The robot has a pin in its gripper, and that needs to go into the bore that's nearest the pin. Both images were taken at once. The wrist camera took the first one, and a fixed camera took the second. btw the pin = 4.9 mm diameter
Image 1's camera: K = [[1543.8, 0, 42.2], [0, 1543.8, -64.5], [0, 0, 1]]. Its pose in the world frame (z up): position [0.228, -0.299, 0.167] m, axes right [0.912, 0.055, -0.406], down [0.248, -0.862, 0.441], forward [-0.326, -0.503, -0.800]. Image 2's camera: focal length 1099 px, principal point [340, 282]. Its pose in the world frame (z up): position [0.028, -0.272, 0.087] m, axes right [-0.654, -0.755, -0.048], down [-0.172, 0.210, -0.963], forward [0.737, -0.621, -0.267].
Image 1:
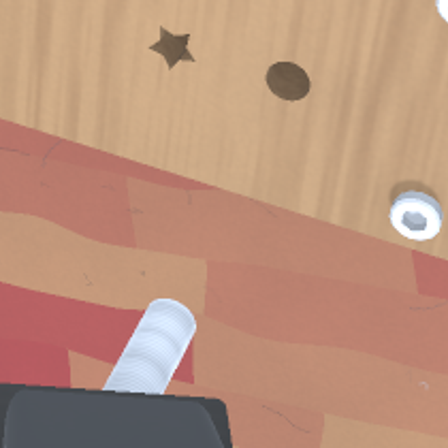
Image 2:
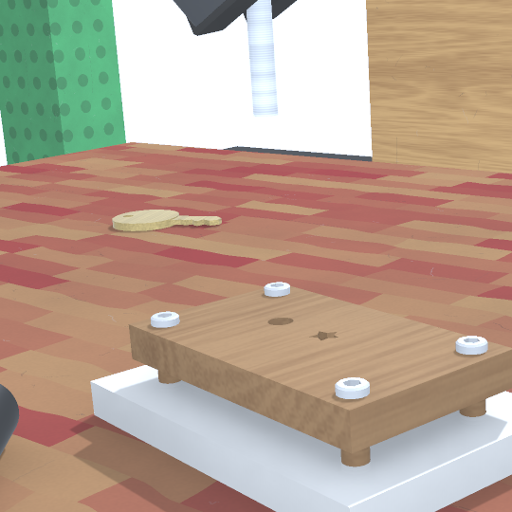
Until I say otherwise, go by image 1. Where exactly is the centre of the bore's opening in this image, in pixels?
[287, 81]

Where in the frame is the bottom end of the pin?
[171, 319]

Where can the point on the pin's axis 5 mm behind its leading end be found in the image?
[152, 354]

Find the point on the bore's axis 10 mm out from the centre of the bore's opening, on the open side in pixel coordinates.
[262, 128]

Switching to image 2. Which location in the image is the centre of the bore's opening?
[280, 321]

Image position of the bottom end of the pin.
[265, 115]

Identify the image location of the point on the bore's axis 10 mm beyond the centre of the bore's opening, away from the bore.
[277, 274]

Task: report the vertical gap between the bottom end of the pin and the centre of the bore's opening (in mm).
42.1 mm

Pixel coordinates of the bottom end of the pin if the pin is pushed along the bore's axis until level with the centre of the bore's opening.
[279, 320]

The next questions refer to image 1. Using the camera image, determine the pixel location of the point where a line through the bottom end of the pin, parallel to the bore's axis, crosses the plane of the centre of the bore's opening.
[294, 86]

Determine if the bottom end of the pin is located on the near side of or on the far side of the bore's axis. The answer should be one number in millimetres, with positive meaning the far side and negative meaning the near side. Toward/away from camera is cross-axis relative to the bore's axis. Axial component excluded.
0.1

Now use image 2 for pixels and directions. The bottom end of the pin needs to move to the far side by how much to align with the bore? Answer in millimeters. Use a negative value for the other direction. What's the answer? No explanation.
-0.9
